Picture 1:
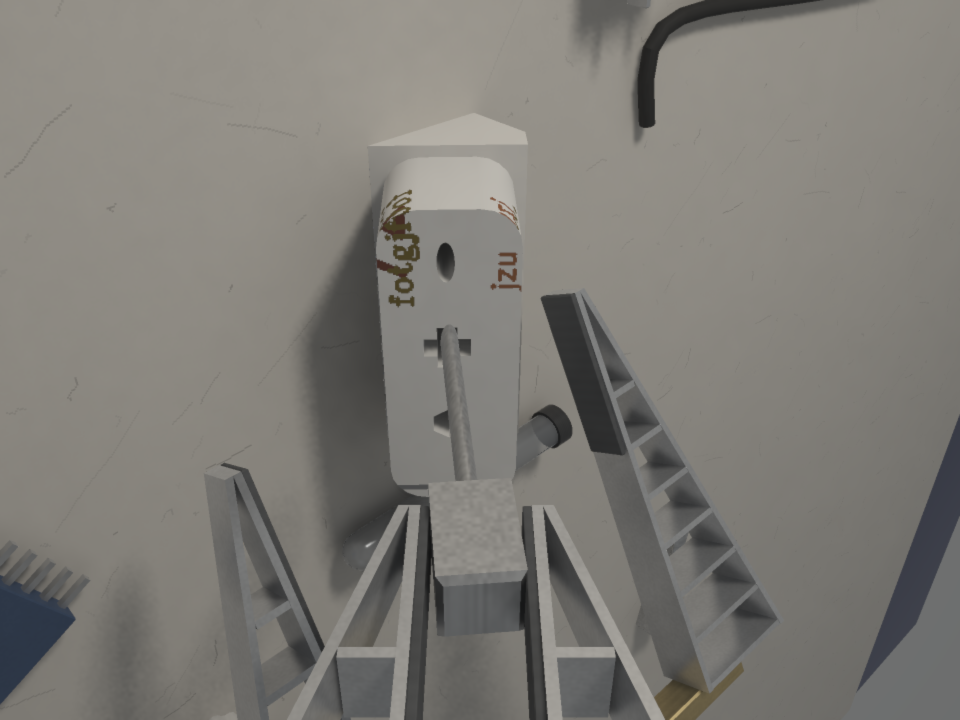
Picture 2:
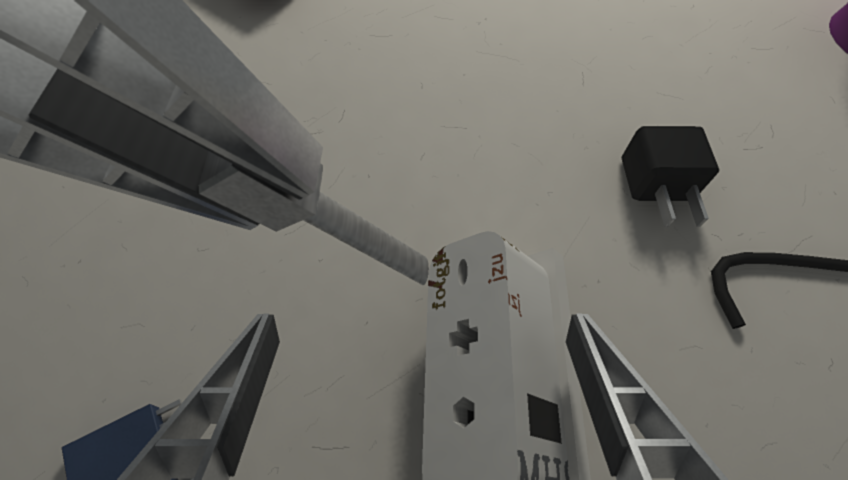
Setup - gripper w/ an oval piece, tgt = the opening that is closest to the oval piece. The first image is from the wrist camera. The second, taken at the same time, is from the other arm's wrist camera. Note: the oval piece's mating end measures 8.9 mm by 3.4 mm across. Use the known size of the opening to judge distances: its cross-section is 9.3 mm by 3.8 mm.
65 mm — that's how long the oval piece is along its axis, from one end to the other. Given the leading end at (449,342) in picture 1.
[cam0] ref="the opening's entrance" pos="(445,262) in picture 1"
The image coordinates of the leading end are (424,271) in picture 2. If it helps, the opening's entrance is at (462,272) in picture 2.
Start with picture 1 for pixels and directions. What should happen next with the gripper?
Swing the oval piece's rear end 3.6° to the left, pivoting on its leading end. Move the oval piece 1 mm to the left and 7 mm toward the viewer. Then push it straight in.
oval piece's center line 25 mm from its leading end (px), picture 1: (459,425)
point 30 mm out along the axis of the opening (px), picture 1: (446,342)
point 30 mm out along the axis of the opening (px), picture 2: (398,233)
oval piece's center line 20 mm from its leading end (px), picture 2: (377,243)
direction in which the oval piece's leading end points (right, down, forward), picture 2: [0.60, 0.40, 0.70]
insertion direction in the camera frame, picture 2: [0.64, 0.40, 0.65]
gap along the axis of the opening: 19 mm
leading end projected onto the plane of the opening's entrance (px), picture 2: (464,292)
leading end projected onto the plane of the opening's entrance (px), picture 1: (448,292)
